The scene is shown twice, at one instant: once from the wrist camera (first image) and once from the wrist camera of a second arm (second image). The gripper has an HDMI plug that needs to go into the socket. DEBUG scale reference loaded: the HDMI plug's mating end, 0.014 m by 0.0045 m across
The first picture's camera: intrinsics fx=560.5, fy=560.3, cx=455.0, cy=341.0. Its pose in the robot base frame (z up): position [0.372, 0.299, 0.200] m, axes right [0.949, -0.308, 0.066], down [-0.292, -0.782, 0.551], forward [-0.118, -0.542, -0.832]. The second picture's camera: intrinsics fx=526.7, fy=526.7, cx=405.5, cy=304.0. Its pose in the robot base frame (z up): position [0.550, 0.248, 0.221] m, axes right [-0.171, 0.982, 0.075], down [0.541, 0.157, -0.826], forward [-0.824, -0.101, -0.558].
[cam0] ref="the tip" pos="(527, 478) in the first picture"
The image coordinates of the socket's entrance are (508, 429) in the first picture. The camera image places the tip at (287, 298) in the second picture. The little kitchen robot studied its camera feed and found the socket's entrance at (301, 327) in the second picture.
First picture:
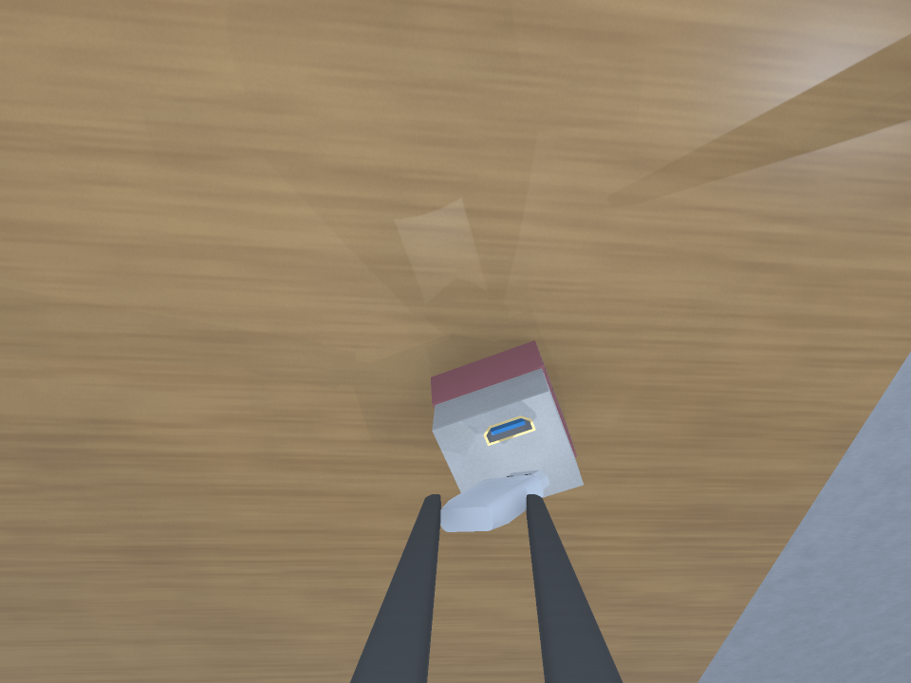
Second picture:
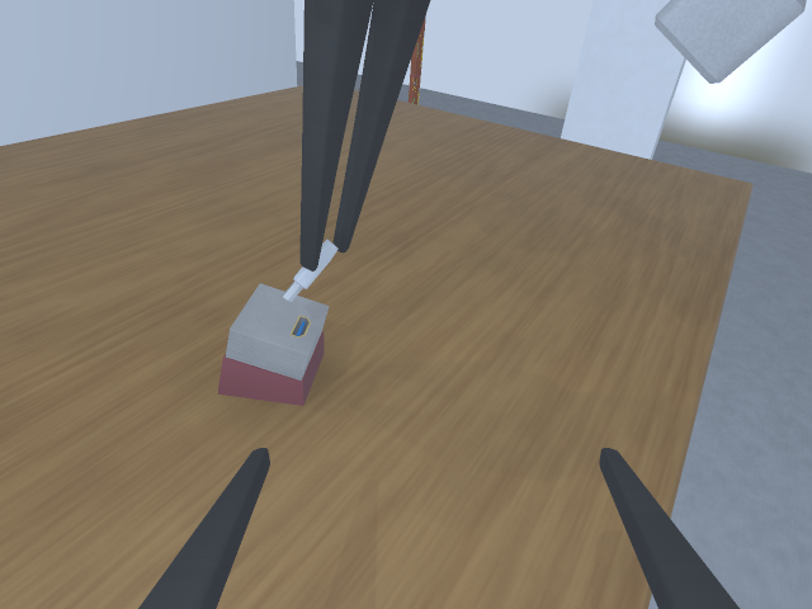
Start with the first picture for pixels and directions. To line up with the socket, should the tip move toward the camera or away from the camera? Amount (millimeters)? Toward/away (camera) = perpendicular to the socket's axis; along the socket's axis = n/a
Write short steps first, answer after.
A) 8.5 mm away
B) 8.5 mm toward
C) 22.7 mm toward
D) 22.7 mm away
The first picture: tip at (527, 478), socket at (508, 429)
The second picture: tip at (287, 298), socket at (301, 327)
Let g be the gap along the axis, d the offset away from the first picture's camera, and s the offset to the right in the first picture
s ≈ 3.6 mm
In the first picture it looks 14.9 mm out along the axis: 0.5 g + 0.86 d - 0.02 s = 14.9
In the second picture it looks 11.3 mm out along the axis: 0.77 g + 0.2 d - 0.6 s = 11.3
Solving: g = 15.3 mm, d = 8.5 mm
So: B
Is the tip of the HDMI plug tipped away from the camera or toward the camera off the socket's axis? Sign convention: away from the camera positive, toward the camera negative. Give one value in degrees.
+18
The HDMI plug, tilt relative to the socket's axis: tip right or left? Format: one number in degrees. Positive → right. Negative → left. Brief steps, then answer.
Tip at (527, 478)
30 mm back along its center line: (469, 516)
If it were straight, that would be at (540, 550)
The difference has a component of 65.7 px left
At about 4.02 px/mm, that's 65.7 / 4.02 = 16.3 mm
Its back end leans asin(16.3 / 30) = 33° that way, so its tip points right
So: +33
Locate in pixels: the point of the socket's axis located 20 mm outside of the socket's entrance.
(513, 465)
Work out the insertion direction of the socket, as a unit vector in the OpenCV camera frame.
[0.02, -0.36, 0.93]
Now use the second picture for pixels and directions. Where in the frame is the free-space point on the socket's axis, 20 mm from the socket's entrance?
(309, 293)
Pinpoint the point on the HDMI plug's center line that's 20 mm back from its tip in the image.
(315, 264)
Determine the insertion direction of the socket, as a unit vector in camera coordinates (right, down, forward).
[-0.30, 0.77, 0.55]
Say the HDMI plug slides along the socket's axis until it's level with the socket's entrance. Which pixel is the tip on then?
(281, 323)
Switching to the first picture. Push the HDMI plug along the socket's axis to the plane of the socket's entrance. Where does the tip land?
(523, 450)
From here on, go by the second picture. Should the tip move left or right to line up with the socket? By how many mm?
9.2 mm right
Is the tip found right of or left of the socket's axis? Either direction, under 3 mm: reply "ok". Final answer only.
Left
